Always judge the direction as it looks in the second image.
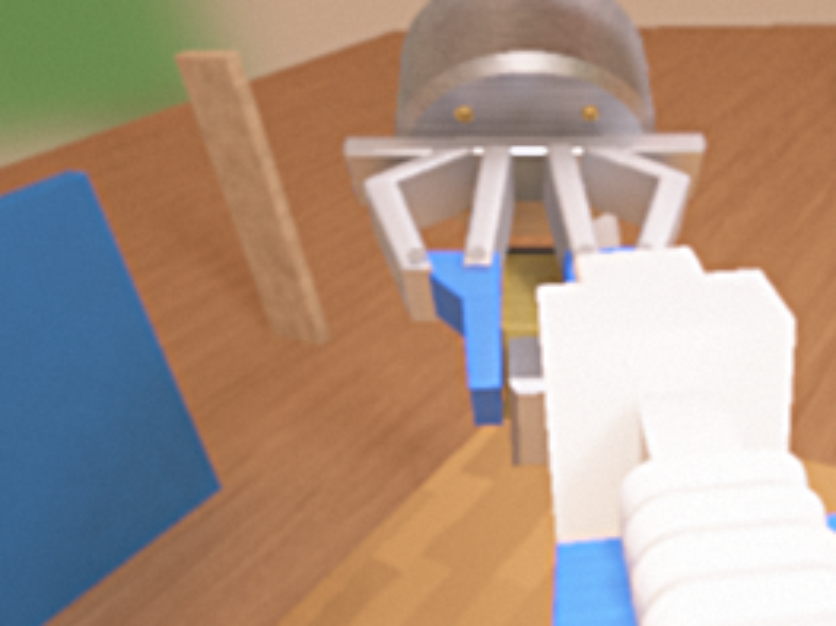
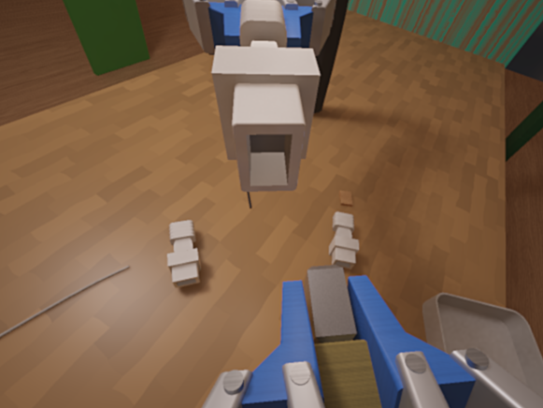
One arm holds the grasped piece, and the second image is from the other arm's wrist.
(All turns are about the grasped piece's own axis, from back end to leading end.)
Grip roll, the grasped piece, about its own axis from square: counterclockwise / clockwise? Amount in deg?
0°
